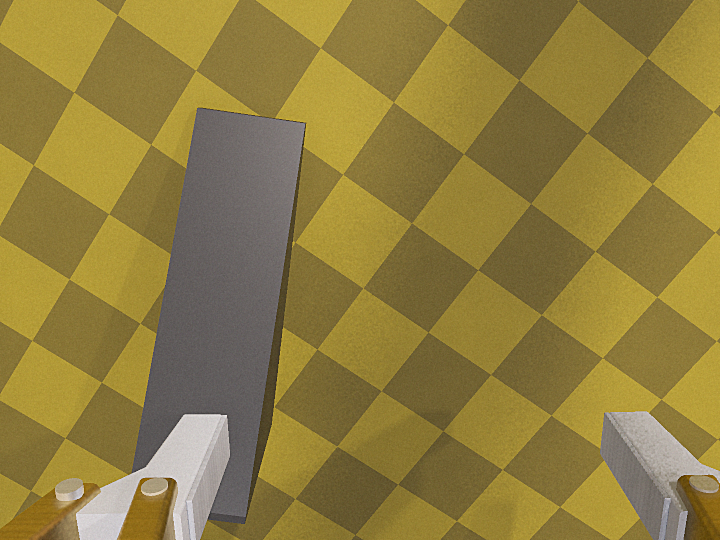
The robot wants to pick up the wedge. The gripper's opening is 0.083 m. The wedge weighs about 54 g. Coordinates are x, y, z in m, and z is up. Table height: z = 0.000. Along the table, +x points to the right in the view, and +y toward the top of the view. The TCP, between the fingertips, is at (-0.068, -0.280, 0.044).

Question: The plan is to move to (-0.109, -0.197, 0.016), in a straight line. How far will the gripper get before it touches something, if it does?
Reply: All the way
